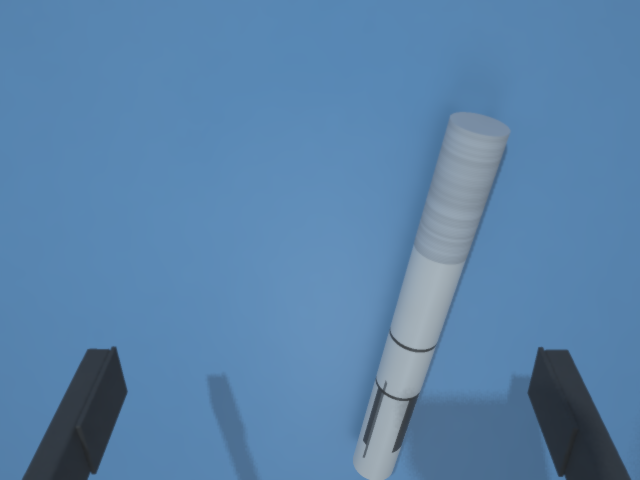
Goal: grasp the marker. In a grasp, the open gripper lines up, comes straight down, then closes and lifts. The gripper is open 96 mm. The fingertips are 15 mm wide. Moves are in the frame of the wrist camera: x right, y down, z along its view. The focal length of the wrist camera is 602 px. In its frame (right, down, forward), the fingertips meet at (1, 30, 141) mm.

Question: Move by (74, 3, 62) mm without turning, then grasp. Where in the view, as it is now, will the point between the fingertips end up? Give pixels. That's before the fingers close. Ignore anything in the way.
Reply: (543, 338)

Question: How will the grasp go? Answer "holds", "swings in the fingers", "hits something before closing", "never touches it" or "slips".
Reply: hits something before closing

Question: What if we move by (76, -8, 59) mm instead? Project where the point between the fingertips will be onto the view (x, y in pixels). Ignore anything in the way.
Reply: (553, 307)
